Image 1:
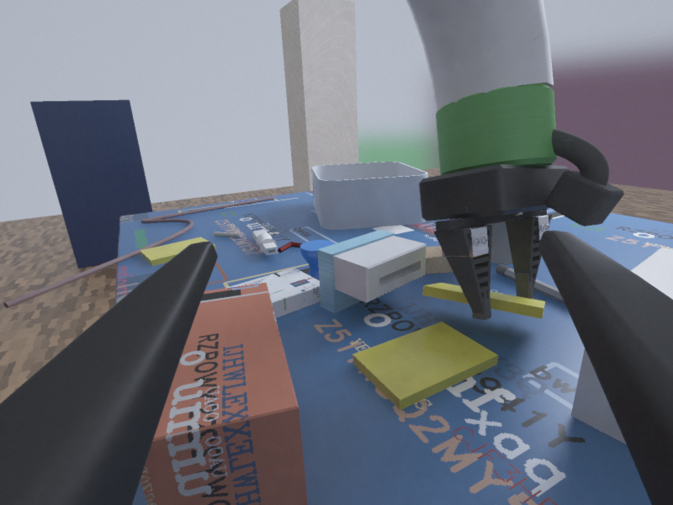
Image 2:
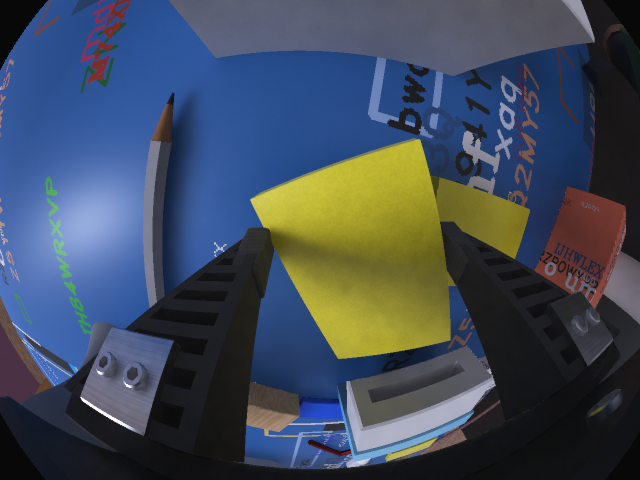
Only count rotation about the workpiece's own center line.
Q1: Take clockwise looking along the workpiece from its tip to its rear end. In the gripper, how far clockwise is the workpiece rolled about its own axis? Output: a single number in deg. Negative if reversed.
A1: -12.7
